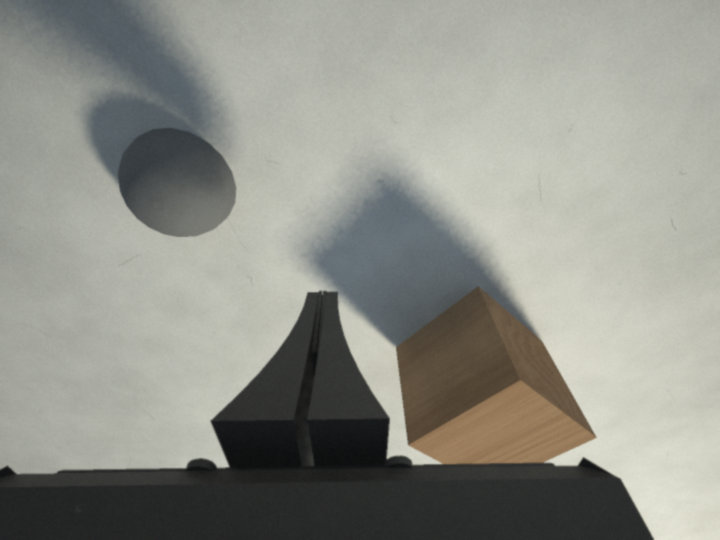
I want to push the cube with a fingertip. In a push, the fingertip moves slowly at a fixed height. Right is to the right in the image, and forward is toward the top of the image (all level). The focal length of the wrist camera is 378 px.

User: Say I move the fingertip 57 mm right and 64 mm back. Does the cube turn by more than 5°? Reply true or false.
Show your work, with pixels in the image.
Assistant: The push goes from [324, 312] to [472, 429].
In the image, it goes mostly right.
The center of mass is at [483, 386]. Projected to the push's height, it's at [494, 420].
The push's line passes below the center of mass.
Pushing right, below the center of mass, turns it counterclockwise.
Answer: true
